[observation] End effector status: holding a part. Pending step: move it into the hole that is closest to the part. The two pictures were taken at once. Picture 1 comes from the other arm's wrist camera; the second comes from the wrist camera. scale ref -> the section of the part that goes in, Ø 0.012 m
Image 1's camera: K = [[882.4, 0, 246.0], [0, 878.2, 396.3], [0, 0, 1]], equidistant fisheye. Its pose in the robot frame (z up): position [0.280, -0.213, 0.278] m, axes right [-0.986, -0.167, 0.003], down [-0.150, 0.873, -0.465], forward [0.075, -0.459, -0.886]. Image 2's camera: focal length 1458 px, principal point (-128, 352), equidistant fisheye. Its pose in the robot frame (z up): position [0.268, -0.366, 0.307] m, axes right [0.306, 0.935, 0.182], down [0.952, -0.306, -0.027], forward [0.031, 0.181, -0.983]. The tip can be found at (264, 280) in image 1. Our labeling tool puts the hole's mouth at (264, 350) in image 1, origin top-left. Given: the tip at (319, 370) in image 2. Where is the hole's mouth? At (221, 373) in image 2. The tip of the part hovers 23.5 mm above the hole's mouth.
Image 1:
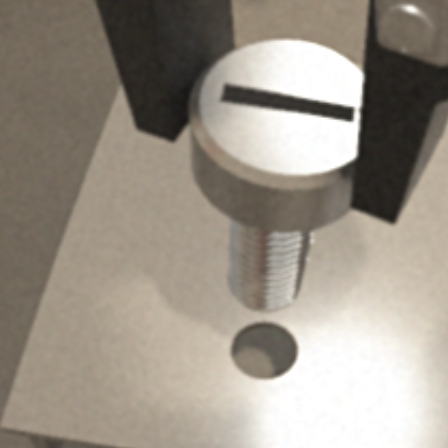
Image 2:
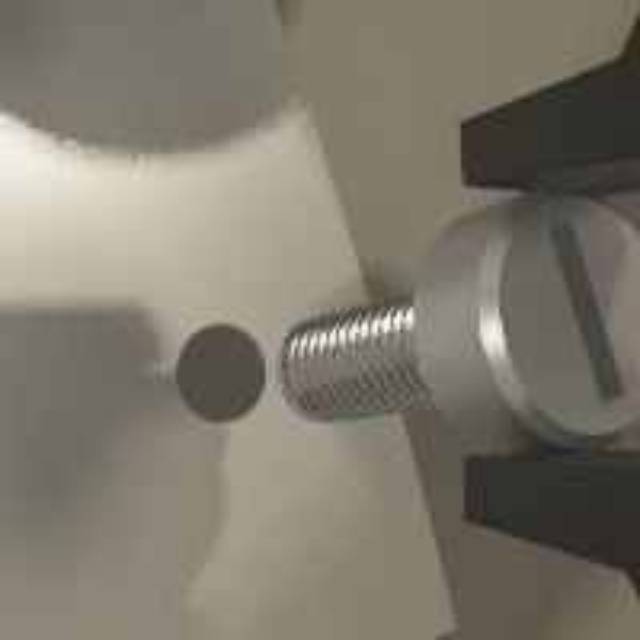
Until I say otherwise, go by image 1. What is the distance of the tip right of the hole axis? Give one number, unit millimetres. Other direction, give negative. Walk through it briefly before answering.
Tip at (264, 280), hole at (264, 350)
Gap along the axis ≈ 23.5 mm
Pushed straight in, it lands at (261, 355)
Its miss has a component of 3.0 px left
Scale that way ≈ 5.56 px/mm
Offset = 3.0 / 5.56 = 0.5 mm
Answer: -0.5
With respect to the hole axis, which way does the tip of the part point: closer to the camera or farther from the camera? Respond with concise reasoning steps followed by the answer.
If it were straight, the part would be seen about 35° from end-on
It's seen about 29° from end-on
Its tail end leans 35 - 29 = 6° closer to the camera, so its tip points farther from the camera
Answer: Farther
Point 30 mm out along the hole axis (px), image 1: (268, 249)
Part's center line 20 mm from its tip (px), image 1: (273, 211)
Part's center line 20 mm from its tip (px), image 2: (427, 348)
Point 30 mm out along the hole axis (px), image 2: (337, 369)
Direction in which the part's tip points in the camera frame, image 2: [-0.26, 0.12, 0.96]
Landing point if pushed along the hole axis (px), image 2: (231, 373)
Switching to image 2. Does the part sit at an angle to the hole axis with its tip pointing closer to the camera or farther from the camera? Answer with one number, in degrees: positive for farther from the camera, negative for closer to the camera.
-5
